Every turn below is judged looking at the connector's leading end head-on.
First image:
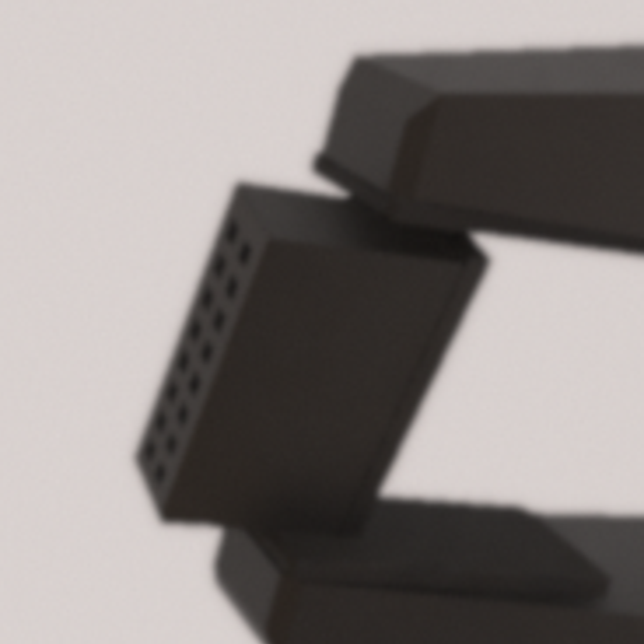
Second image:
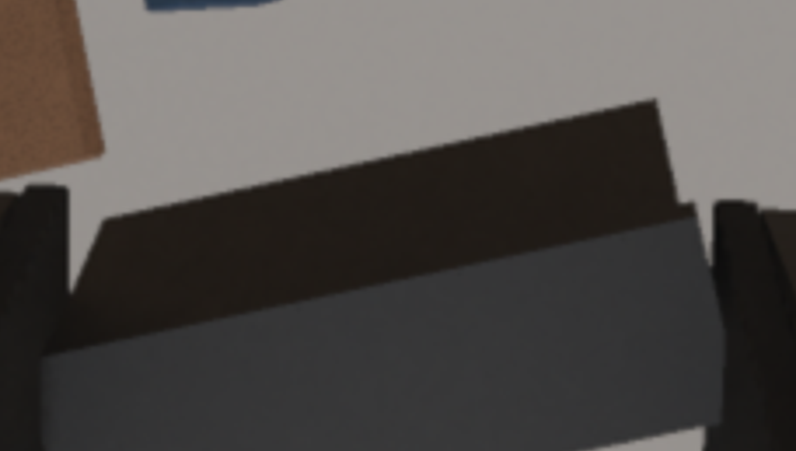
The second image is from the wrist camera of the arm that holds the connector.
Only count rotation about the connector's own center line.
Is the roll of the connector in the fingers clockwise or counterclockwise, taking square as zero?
clockwise
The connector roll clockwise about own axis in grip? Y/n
yes
